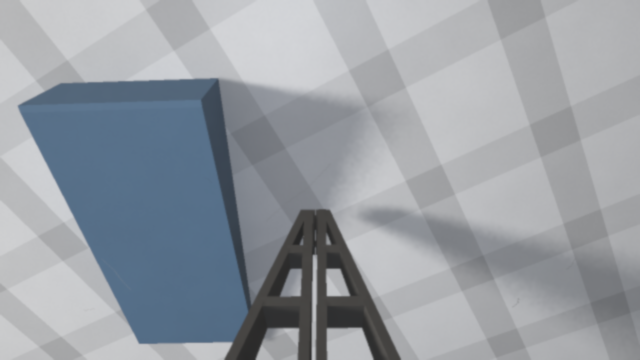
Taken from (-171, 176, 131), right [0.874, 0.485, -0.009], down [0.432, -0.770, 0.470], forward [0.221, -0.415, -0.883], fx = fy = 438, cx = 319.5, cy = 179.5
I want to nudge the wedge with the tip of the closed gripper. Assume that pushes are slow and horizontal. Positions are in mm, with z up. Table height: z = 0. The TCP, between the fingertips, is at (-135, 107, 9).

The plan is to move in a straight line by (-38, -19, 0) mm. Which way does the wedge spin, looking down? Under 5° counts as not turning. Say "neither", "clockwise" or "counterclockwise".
neither

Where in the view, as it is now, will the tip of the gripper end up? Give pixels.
(184, 209)

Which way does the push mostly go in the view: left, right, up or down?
left

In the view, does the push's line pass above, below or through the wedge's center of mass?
Through it
